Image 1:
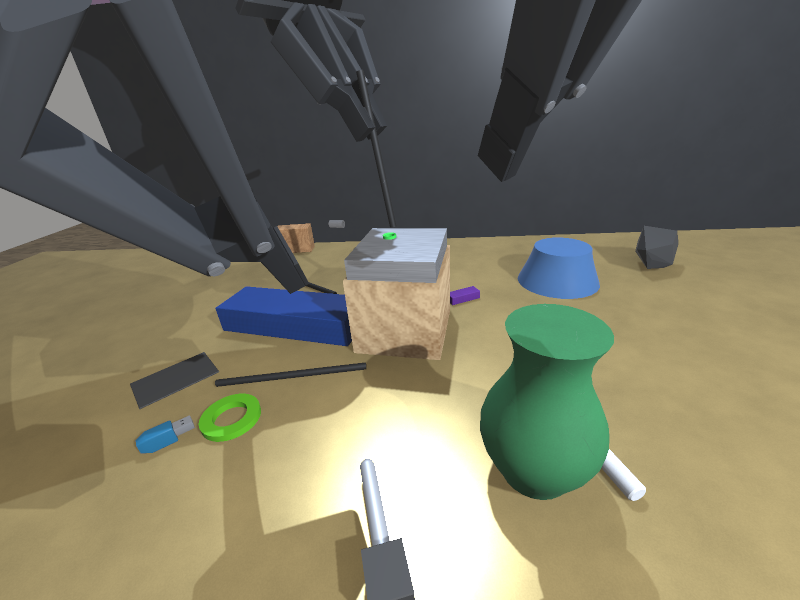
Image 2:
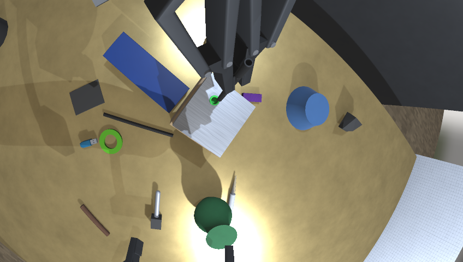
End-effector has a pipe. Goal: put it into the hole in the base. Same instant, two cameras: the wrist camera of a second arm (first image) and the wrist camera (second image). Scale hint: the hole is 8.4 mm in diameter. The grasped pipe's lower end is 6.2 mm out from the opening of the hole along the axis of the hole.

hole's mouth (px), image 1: (389, 234)
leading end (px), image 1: (393, 226)
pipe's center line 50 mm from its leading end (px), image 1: (381, 170)
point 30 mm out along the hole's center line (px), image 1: (386, 201)
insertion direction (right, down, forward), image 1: [0.07, 0.88, 0.48]
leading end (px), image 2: (219, 99)
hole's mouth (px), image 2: (214, 100)
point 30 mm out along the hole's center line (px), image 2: (220, 100)
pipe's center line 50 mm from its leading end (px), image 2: (226, 89)
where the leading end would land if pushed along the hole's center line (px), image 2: (218, 99)
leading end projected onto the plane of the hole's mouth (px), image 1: (393, 233)
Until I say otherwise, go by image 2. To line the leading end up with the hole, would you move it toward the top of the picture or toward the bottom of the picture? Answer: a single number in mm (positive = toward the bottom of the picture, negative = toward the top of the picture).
1.4
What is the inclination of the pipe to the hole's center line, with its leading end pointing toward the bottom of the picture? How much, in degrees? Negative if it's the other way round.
10.0
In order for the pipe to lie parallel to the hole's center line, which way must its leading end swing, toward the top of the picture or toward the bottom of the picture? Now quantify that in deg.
up, 10.0°
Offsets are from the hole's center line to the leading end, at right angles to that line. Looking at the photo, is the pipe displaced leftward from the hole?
No
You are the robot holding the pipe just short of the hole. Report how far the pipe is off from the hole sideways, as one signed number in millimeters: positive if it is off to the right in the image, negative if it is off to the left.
+4.9 mm
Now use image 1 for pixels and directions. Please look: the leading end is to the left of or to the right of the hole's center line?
right
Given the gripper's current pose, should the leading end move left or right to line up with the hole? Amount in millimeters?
left, 4.0 mm
